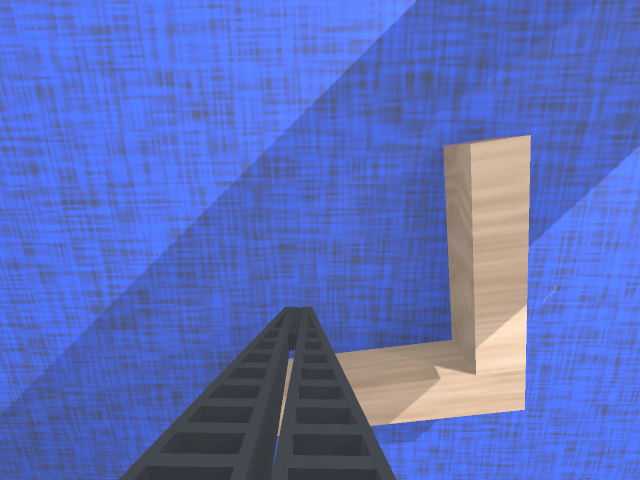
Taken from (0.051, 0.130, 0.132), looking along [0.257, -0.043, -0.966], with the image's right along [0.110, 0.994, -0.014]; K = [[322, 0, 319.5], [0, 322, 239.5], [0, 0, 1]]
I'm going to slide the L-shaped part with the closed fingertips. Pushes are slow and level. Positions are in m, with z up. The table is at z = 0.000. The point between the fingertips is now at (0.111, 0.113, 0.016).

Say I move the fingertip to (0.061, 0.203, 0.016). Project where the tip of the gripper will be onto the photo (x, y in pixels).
(538, 159)

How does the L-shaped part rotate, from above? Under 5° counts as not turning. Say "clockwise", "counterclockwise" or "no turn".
clockwise

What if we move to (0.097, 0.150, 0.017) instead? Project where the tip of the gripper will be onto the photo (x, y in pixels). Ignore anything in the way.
(390, 272)
